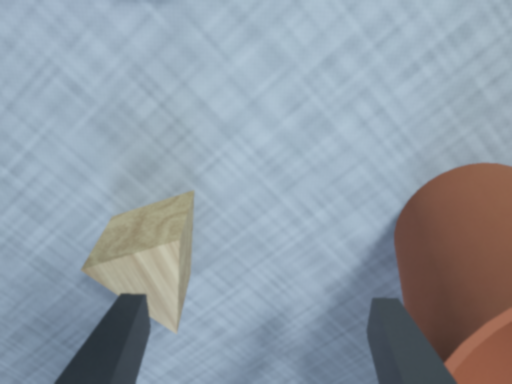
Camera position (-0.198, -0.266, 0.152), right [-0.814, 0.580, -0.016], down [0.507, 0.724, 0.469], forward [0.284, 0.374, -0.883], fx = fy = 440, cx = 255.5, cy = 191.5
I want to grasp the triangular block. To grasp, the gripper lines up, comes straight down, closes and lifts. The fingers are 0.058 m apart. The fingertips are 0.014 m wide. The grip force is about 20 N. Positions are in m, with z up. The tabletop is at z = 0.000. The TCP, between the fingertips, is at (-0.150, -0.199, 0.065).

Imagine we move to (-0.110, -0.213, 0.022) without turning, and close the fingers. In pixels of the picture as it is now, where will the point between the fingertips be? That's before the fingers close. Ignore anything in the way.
(149, 252)

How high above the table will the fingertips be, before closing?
0.022 m

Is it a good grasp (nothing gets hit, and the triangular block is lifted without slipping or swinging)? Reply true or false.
true

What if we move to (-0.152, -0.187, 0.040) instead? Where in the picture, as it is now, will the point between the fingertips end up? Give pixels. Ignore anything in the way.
(287, 277)

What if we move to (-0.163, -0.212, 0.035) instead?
(269, 197)
